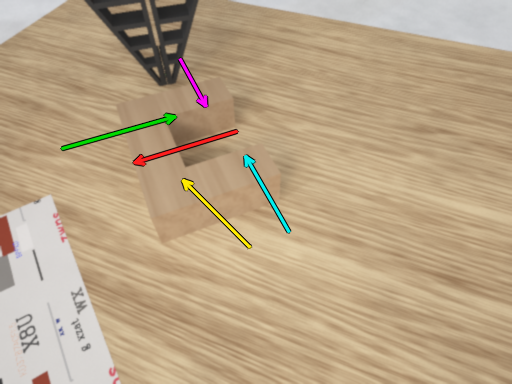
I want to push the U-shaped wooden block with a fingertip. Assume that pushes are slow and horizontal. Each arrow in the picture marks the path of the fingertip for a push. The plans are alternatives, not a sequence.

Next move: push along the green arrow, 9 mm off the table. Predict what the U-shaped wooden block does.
It slides, and turns clockwise by about 35° (seen from above).

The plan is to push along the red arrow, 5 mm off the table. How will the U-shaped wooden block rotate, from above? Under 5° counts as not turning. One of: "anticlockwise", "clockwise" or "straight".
anticlockwise

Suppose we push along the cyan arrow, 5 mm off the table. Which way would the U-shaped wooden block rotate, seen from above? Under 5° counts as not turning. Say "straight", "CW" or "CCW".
CCW
